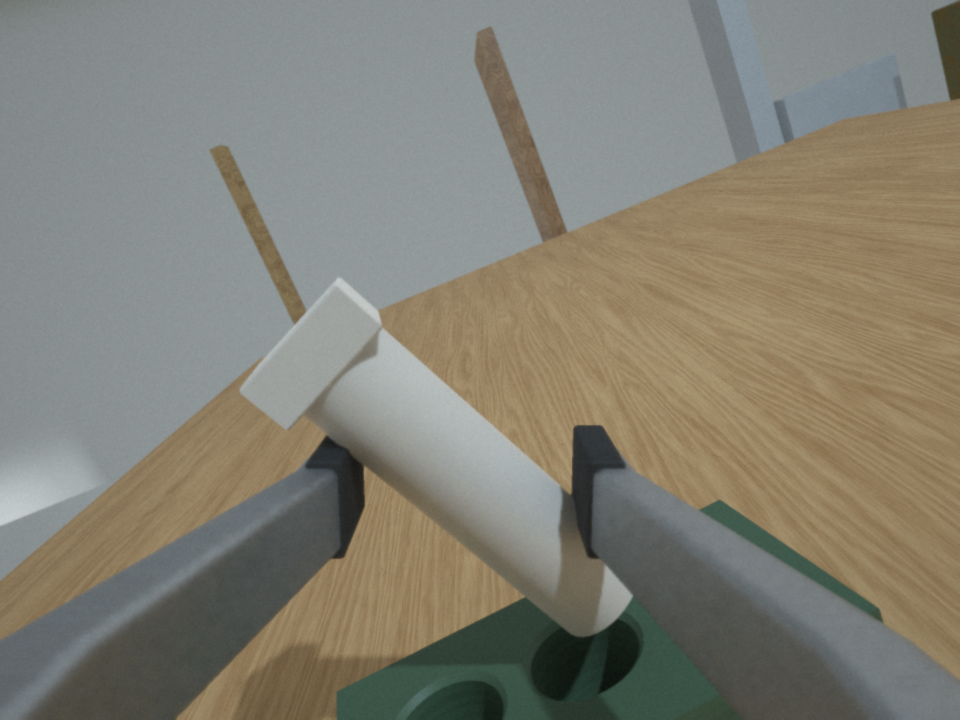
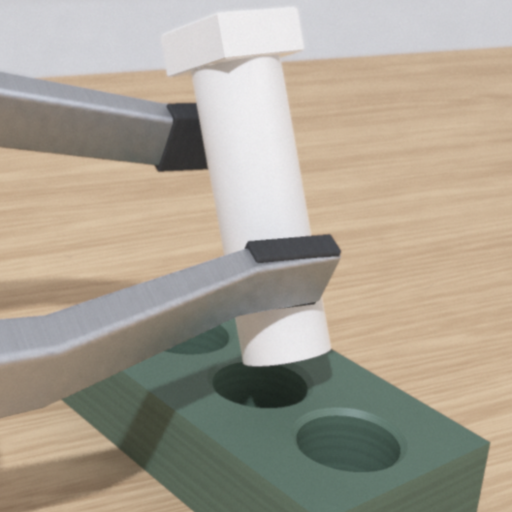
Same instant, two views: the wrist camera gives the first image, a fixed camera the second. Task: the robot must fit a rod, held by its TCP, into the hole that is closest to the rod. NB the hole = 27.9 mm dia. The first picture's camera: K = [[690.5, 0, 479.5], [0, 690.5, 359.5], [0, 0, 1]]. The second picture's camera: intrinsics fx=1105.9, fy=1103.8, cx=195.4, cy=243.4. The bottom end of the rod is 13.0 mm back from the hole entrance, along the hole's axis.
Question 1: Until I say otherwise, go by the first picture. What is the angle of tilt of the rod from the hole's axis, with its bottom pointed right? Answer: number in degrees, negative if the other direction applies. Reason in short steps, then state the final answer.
Bottom at [599, 589]
50 mm back along its center line: [447, 460]
If it were straight, that would be at [524, 405]
The difference has a component of 91.6 px left
At about 4.5 px/mm, that's 91.6 / 4.5 = 20.4 mm
Its top leans asin(20.4 / 50) = 24° that way, so its bottom points right
=> +24
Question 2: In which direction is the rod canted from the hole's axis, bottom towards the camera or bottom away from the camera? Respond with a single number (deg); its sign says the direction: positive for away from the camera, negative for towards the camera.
+2
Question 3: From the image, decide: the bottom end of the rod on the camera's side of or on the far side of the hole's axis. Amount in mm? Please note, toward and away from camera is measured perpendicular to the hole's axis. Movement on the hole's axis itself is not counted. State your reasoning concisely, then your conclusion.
The first picture: bottom at [599, 589], hole at [581, 650]
The second picture: bottom at [286, 354], hole at [260, 380]
Let g be the gap along the axis, d the offset away from the first picture's camera, and s the offset to the right in the first picture
s ≈ 9.8 mm
In the first picture it looks 10.7 mm out along the axis: 0.79 g + 0.61 d - 0.02 s = 10.7
In the second picture it looks 6.6 mm across the axis (right is positive): 0.8 d + 0.6 s = 6.6
Solving: g = 13.1 mm, d = 0.9 mm
=> far side, 0.9 mm
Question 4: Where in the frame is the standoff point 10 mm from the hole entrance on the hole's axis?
[567, 617]
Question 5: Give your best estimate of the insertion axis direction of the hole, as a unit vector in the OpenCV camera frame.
[0.38, 0.90, 0.24]
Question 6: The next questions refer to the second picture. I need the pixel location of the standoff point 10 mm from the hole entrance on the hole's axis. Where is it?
[263, 349]
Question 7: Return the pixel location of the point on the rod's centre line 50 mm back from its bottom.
[255, 178]
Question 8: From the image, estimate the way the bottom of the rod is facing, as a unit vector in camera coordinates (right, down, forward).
[0.18, 0.98, 0.06]
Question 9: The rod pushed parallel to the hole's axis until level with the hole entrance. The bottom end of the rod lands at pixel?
[282, 395]
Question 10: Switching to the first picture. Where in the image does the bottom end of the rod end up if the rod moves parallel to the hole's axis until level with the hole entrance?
[617, 632]
